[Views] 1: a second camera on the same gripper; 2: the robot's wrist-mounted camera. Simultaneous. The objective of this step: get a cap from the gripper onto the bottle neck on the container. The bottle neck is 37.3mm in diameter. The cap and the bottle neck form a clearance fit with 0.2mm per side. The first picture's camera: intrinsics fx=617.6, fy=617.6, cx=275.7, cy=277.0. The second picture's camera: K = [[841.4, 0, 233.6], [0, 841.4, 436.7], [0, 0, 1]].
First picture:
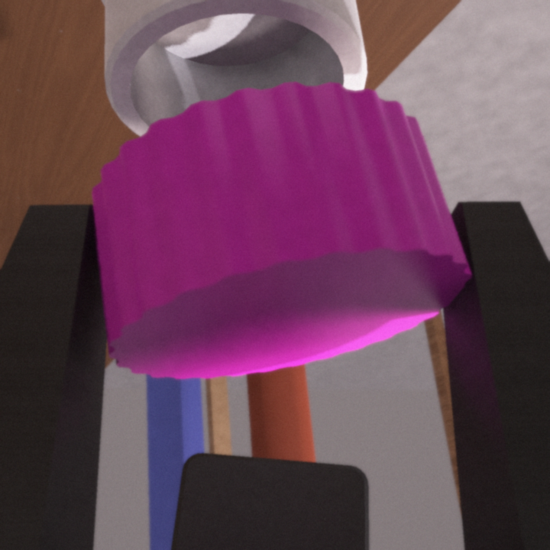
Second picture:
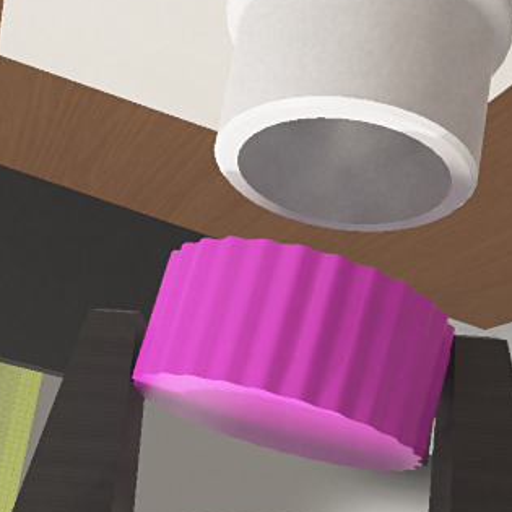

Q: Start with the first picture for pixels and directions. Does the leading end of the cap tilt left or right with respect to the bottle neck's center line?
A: left
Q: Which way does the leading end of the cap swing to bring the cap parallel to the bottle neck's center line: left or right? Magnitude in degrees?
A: right, 6°
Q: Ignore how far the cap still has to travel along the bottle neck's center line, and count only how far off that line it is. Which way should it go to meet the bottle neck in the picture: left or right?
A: Left
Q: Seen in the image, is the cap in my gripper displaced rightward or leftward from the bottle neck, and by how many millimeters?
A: Rightward, 2 mm
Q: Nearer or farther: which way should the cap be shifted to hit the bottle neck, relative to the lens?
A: Farther
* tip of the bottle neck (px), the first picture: (238, 94)
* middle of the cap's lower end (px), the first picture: (262, 192)
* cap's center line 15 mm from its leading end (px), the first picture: (286, 301)
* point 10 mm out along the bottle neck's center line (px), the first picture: (244, 153)
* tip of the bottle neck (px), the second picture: (342, 177)
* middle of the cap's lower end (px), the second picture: (308, 306)
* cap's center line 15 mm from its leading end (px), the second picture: (280, 404)
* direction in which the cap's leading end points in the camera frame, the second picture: [0.28, -0.95, 0.15]
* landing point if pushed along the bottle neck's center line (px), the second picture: (328, 187)
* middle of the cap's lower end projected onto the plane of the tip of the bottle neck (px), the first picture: (250, 75)
